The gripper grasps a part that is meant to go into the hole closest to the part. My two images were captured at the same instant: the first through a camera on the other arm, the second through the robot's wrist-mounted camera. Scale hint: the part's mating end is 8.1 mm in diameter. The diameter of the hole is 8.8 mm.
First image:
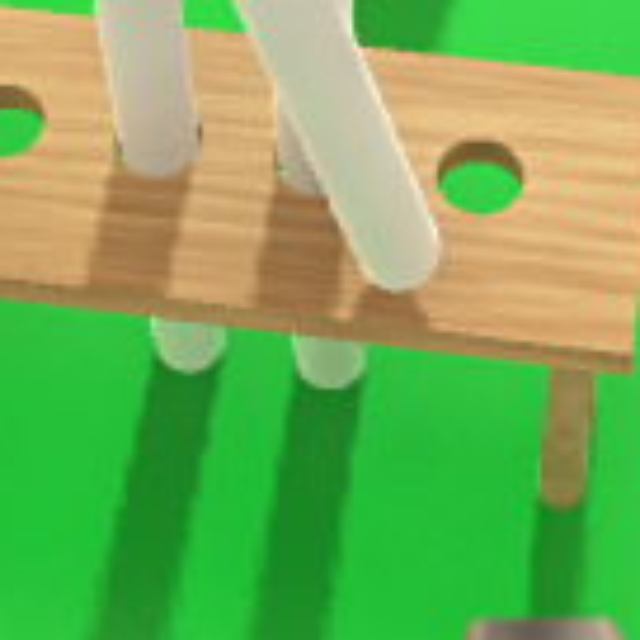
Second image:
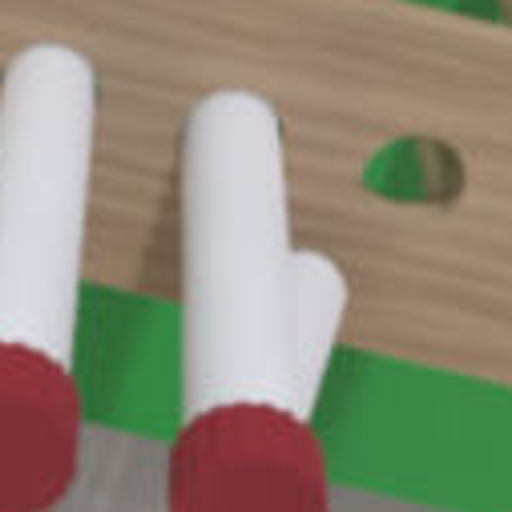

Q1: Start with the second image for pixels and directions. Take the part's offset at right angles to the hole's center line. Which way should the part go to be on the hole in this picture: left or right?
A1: right
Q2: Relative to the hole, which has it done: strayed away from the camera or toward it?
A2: away
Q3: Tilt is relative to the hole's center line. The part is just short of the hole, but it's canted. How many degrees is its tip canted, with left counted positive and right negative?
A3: -12°
